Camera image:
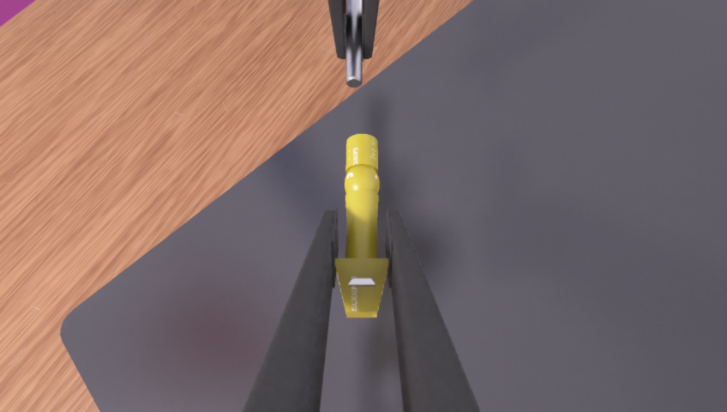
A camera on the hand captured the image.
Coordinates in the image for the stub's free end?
(353, 83)
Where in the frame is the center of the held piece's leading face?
(362, 141)
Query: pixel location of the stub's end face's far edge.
(353, 87)
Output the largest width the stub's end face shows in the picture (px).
13
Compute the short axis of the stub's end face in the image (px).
9
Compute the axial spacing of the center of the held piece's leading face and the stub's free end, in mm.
27
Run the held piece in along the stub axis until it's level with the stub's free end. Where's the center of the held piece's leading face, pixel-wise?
(362, 81)
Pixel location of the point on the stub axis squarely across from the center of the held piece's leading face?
(353, 143)
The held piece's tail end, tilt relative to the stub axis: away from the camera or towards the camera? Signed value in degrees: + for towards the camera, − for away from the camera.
0
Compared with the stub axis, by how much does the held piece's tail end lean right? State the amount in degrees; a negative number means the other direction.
0
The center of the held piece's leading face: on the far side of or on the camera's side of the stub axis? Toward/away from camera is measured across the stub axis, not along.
Camera's side
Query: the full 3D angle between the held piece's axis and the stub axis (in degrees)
0
